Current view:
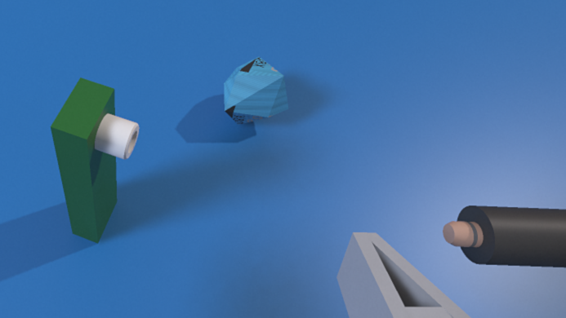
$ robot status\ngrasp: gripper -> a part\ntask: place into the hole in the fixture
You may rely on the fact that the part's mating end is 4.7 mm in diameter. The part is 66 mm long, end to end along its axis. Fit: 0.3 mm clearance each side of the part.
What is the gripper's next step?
Swing the part's back end 16.4 deg toward the bottom of the picture and 10.9 deg toward the viewer, pivoting on its tip. Shift the part 3 mm toward the bottom of the picture and 4 mm away from the viewer. Then push it straight in.
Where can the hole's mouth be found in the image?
[132, 141]
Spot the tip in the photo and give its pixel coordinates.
[448, 233]
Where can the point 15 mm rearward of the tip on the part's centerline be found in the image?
[525, 236]
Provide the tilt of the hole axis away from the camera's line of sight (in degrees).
79.4
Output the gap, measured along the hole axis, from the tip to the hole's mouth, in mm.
65
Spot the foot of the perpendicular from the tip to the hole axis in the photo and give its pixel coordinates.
[435, 246]
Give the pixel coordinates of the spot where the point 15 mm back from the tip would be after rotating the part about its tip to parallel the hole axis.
[533, 262]
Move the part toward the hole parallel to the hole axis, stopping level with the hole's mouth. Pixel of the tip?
[134, 126]
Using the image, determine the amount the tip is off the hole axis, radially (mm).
5
